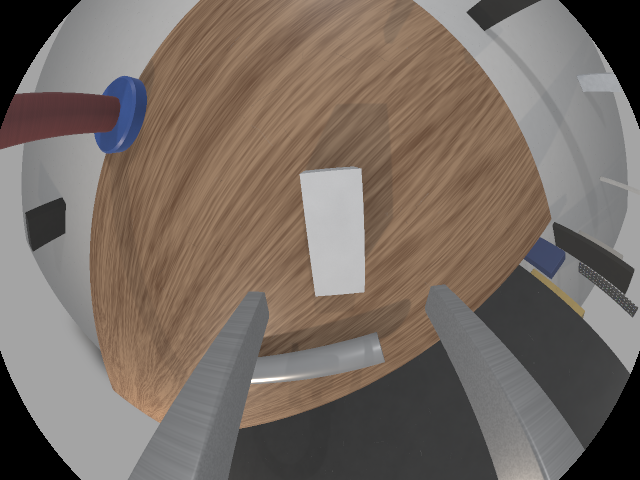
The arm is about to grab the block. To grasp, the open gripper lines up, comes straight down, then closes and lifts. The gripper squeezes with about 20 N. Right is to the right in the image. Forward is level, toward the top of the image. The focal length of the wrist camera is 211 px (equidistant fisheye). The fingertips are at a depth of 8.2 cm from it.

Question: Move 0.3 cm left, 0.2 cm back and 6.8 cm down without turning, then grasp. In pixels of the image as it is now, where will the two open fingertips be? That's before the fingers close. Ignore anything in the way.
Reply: (285, 243) and (383, 241)

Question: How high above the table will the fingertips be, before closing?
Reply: 3.9 cm

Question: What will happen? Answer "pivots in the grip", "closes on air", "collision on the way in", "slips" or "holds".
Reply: closes on air

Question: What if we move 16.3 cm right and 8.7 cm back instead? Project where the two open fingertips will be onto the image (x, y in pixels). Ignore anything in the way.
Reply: (487, 368) and (531, 347)

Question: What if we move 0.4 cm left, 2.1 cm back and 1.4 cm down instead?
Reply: (270, 317) and (400, 313)
